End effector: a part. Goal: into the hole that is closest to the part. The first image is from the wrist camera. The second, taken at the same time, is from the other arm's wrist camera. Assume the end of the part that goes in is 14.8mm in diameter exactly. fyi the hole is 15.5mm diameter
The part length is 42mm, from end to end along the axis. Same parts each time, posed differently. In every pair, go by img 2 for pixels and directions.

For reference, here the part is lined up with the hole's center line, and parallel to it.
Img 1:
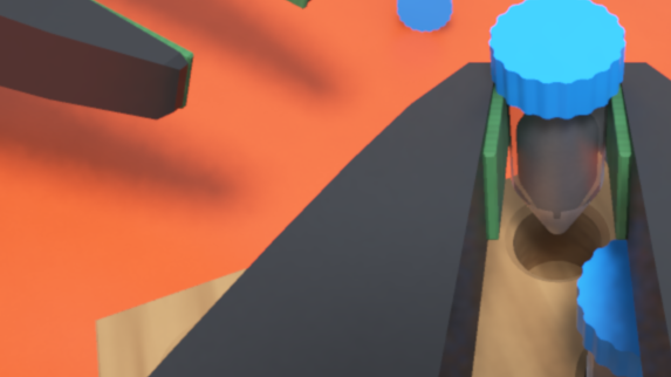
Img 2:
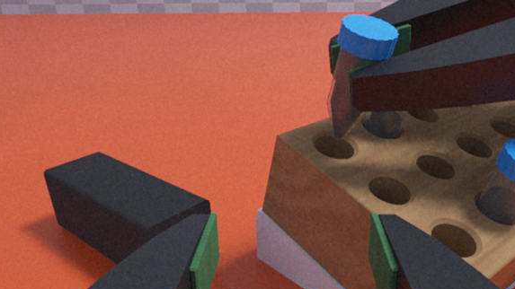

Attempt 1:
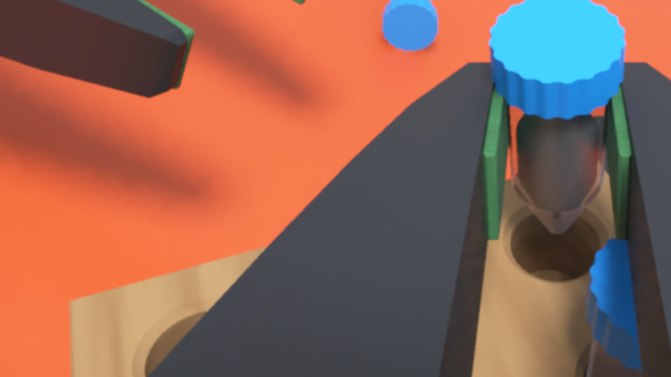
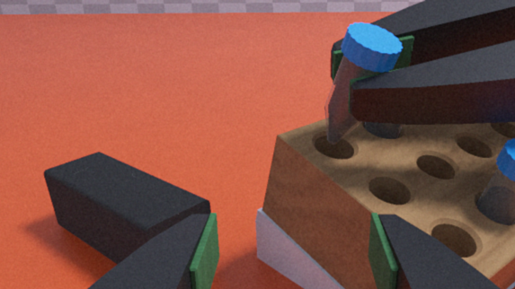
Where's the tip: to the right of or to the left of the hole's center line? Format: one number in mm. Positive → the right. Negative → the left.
-1.6
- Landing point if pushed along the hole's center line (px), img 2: [331, 144]
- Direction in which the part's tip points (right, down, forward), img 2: [-0.27, 0.66, 0.70]
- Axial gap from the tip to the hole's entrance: 1.6 mm

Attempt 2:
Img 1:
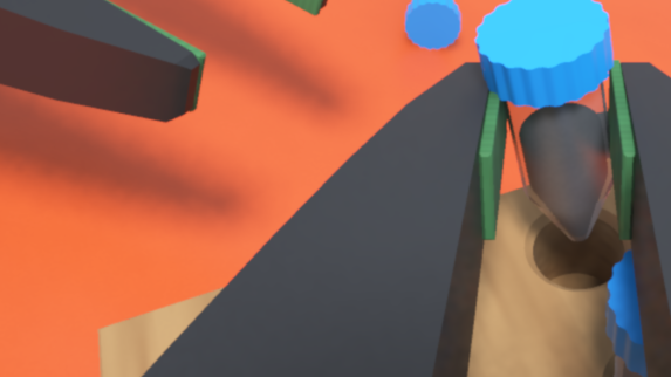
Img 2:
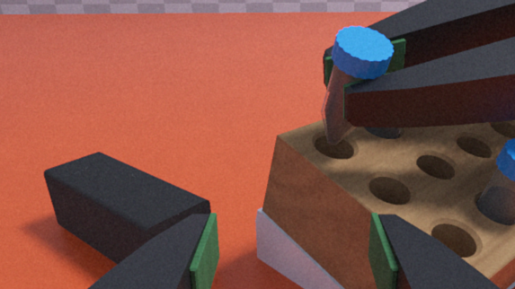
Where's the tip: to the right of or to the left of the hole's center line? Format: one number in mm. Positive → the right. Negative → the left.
-1.4
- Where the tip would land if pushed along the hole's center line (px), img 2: [331, 144]
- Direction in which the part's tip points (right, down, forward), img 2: [-0.18, 0.60, 0.78]
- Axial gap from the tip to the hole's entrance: 1.2 mm

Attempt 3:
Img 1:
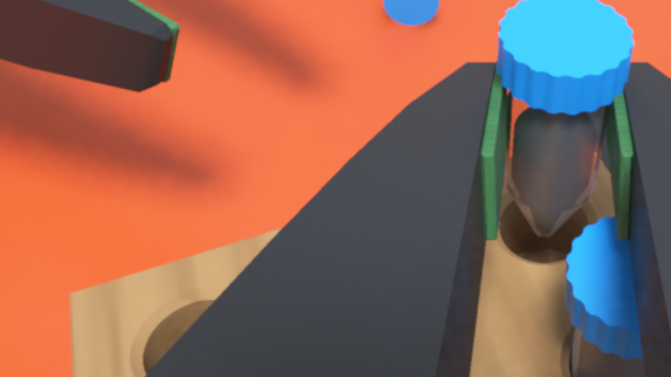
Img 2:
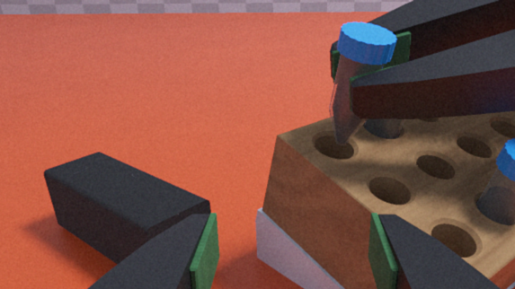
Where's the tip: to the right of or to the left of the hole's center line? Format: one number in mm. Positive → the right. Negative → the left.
+1.8
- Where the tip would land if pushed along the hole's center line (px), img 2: [340, 144]
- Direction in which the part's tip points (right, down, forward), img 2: [-0.15, 0.74, 0.66]
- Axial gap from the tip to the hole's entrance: 0.6 mm

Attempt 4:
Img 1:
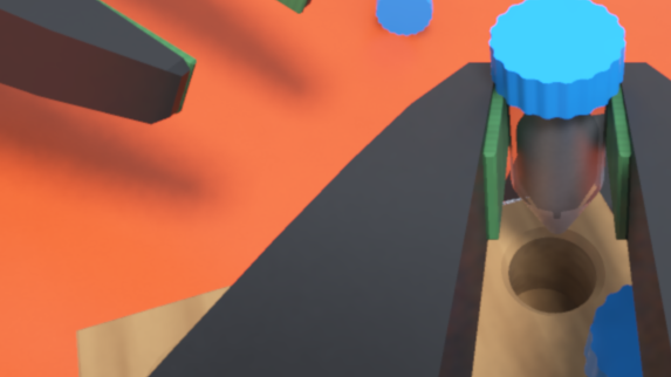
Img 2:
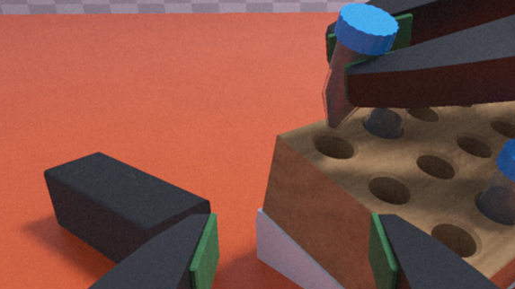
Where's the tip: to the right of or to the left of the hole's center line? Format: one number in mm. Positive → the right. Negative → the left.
-3.0
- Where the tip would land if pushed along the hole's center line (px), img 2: [326, 145]
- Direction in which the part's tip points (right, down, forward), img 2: [-0.21, 0.63, 0.75]
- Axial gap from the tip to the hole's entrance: 8.0 mm
